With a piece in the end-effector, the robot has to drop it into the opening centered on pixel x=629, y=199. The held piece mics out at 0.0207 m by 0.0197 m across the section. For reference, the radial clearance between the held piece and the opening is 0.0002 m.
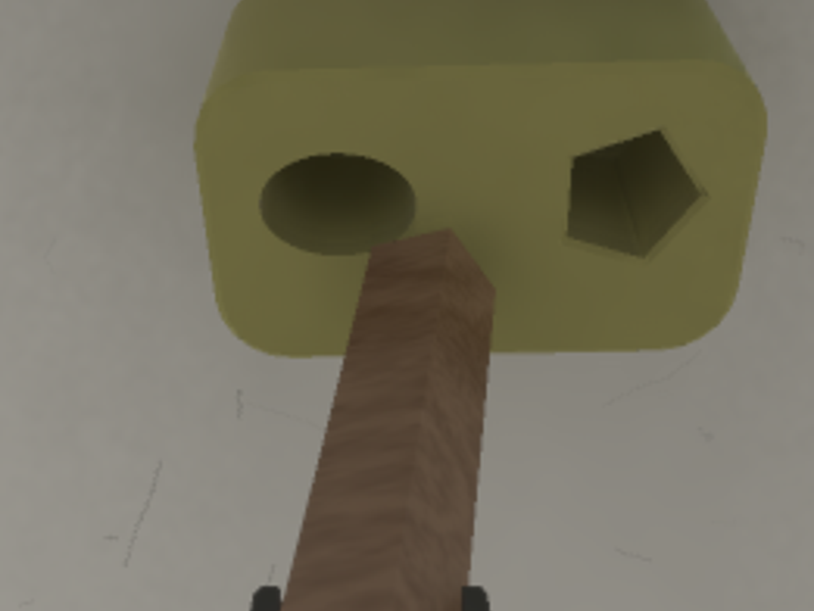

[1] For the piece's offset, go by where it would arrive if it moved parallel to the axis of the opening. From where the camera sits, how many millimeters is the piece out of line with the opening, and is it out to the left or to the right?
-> 32.9 mm, to the left
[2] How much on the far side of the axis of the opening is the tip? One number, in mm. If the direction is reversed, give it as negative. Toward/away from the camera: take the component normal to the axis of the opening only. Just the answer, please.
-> 6.7
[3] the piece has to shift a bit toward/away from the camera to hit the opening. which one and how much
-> toward, 6.7 mm
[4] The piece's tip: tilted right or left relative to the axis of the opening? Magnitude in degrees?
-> right, 6 degrees
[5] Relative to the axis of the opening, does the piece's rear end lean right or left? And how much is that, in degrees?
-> left, 6 degrees
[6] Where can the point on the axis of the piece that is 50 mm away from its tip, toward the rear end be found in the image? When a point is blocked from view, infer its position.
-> [392, 489]
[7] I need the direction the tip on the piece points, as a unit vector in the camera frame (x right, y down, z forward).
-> [0.11, -0.67, 0.74]
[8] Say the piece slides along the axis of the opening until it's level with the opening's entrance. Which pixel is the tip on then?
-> [427, 278]
